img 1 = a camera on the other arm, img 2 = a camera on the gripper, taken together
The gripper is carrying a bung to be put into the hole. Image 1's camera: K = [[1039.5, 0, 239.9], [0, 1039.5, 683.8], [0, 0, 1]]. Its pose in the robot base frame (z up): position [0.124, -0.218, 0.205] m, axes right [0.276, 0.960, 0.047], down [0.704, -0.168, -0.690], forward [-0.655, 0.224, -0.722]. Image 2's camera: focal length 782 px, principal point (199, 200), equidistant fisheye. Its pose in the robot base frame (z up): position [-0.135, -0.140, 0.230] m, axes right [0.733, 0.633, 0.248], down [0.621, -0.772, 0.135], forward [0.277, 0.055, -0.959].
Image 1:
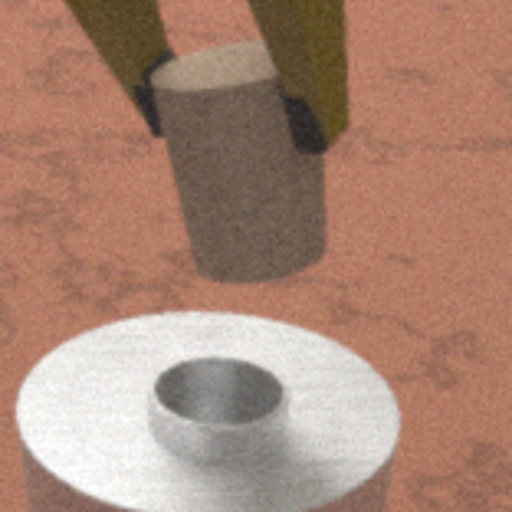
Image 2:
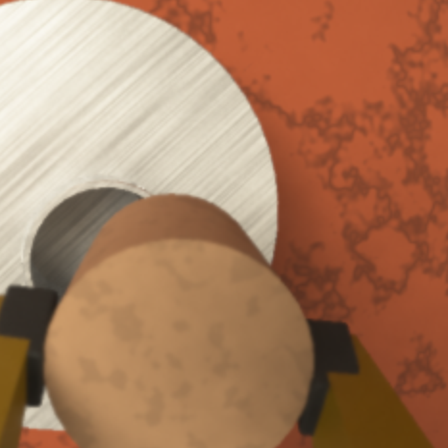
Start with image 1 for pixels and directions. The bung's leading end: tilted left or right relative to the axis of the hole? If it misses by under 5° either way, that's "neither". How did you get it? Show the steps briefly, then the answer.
Leading end at (260, 255)
30 mm back along its center line: (240, 108)
If it were straight, that would be at (269, 109)
The difference has a component of 29.3 px left
At about 4.94 px/mm, that's 29.3 / 4.94 = 5.9 mm
Its back end leans asin(5.9 / 30) = 11° that way, so its leading end points right
Answer: right
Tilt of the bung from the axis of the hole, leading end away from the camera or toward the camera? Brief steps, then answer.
If it were straight, the bung would be seen about 66° from end-on
It's seen about 69° from end-on
Its back end leans 69 - 66 = 3° away from the camera, so its leading end points toward the camera
Answer: toward
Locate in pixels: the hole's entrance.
(219, 389)
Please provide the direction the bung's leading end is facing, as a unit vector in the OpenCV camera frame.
[0.15, 0.72, 0.68]
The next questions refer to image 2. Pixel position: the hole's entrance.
(105, 263)
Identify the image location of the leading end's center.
(172, 278)
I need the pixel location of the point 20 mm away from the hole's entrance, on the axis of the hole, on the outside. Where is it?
(119, 285)
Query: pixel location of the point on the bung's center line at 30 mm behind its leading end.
(177, 346)
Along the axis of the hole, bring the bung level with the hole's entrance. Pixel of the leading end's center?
(137, 241)
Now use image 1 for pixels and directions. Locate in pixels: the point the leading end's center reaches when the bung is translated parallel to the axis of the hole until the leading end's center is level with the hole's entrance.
(252, 391)
